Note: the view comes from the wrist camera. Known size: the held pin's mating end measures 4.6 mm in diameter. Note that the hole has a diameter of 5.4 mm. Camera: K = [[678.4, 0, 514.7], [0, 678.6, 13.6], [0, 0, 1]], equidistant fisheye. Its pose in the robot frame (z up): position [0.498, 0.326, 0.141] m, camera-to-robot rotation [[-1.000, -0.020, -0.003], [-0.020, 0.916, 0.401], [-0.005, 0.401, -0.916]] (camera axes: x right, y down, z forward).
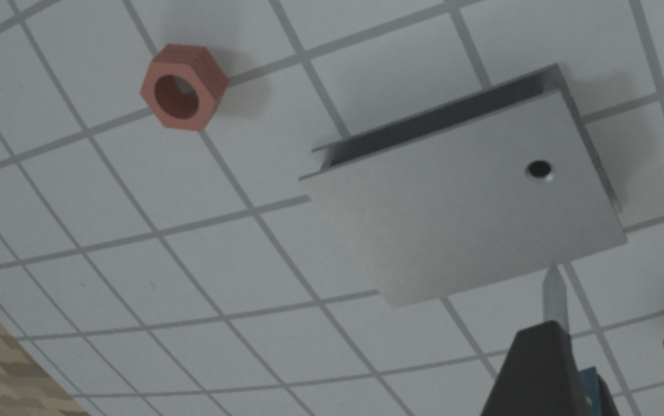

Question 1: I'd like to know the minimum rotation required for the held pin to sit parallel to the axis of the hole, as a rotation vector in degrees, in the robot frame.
[0, 0, 0]
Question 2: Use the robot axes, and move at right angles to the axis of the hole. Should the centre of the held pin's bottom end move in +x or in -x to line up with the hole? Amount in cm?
+x, 0.2 cm
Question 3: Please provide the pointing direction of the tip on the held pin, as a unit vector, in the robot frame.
[0.00, 0.00, -1.00]
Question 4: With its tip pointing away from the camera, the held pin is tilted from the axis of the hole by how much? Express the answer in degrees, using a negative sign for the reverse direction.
0
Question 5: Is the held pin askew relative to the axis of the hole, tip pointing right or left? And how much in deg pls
0 deg
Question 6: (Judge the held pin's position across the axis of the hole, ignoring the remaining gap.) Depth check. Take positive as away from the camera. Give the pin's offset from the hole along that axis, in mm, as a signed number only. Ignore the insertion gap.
-2
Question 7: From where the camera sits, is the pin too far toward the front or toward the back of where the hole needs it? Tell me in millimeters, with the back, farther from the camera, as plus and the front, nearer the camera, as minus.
-2 mm
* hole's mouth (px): (540, 171)
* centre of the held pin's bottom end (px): (552, 261)
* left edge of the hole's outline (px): (528, 172)
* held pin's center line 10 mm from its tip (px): (554, 298)
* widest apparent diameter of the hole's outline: 23 px
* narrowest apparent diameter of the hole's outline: 18 px
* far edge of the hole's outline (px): (540, 180)
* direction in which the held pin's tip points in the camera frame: [0.01, -0.40, 0.92]
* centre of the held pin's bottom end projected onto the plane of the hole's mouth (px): (547, 164)
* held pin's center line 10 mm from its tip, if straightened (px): (554, 298)
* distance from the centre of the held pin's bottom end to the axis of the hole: 0.3 cm
